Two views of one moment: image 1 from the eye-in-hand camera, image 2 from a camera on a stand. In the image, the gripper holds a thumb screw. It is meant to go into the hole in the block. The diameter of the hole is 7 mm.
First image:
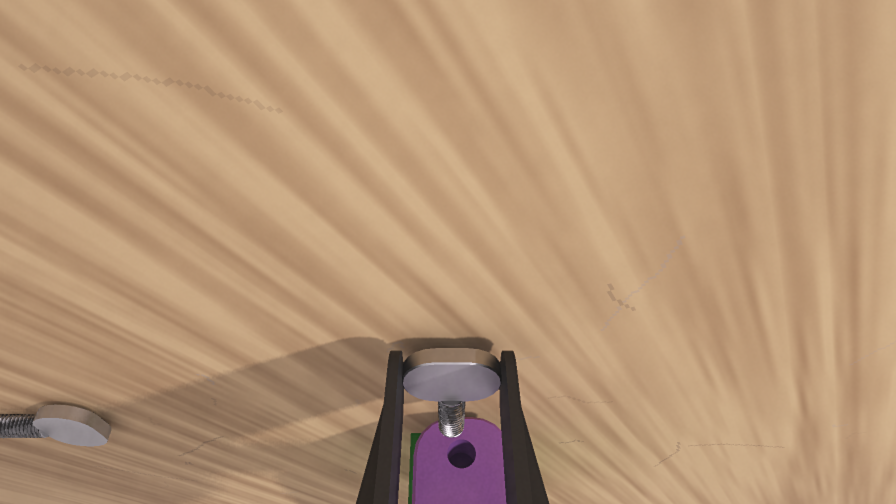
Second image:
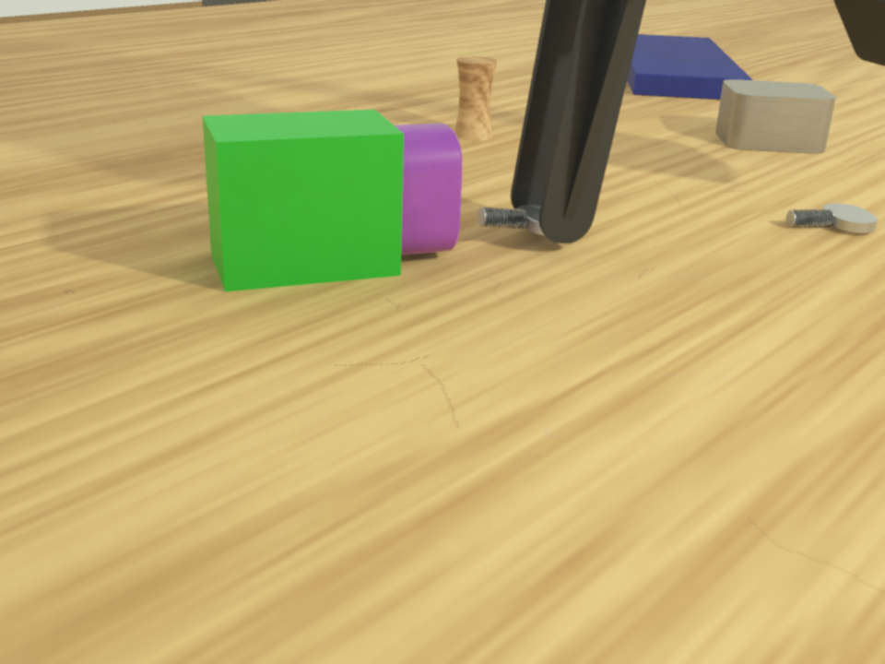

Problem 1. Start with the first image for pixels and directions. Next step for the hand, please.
Tilt the thumb screw's back end 7 degrees towards the camera, pivoting on its tip. Move the thumb screw 2.5 mm right and 2.2 mm towards the camera. Then guide it straight in.
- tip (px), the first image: (451,426)
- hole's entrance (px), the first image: (461,453)
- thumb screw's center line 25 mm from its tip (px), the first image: (451,363)
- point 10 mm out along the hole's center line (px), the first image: (462,439)
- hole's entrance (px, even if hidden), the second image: (446,214)
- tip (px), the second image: (481,216)
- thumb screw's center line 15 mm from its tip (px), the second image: (526,219)
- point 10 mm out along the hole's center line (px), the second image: (478,212)
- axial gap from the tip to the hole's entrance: 11.8 mm
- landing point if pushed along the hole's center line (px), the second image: (443,219)
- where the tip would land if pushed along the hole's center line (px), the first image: (451,444)
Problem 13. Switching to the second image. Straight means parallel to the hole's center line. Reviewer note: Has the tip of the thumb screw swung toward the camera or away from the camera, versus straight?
The tip has swung 2° toward the camera.
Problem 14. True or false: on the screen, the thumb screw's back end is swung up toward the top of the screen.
False
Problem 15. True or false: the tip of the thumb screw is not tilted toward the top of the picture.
False
